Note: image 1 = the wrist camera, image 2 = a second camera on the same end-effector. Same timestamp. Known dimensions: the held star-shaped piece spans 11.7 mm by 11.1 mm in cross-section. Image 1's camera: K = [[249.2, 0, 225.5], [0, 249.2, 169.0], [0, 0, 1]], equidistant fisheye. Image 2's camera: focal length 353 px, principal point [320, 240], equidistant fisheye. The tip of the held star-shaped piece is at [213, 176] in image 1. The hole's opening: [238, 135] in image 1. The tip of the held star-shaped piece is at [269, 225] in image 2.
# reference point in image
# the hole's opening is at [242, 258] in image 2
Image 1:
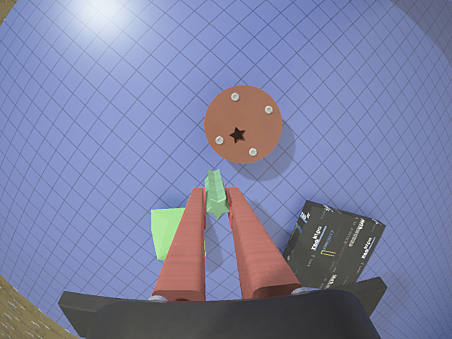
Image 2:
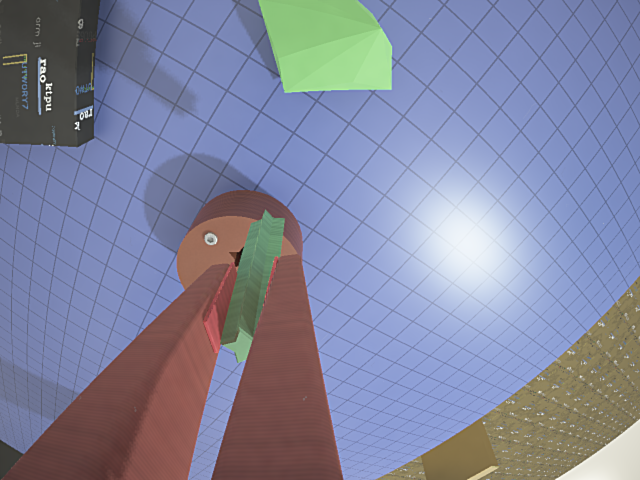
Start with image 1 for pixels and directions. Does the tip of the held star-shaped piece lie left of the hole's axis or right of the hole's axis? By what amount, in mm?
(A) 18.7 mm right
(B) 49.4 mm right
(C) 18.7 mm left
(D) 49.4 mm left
C
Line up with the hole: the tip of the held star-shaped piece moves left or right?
right
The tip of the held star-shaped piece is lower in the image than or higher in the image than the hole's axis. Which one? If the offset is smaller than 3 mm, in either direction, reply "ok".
lower
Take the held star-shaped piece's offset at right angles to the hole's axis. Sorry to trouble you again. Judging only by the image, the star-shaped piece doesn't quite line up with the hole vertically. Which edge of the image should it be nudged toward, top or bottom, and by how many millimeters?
Top, 24.7 mm
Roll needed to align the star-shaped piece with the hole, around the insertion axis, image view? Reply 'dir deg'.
cw 20
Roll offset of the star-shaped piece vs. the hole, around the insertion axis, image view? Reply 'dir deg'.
ccw 20
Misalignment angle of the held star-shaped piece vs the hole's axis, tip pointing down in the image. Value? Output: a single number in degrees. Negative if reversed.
0
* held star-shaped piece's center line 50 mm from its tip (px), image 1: [217, 203]
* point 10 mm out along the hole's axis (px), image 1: [240, 136]
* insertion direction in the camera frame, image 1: [-0.08, -0.23, 0.97]
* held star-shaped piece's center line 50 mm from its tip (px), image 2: [249, 329]
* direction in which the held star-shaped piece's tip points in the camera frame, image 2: [-0.04, -0.50, 0.87]
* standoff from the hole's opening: 21.2 mm
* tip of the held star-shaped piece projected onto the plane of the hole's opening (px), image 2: [273, 200]
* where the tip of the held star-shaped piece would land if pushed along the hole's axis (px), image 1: [212, 168]
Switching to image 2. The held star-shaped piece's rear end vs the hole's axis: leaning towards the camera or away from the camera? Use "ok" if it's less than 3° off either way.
ok
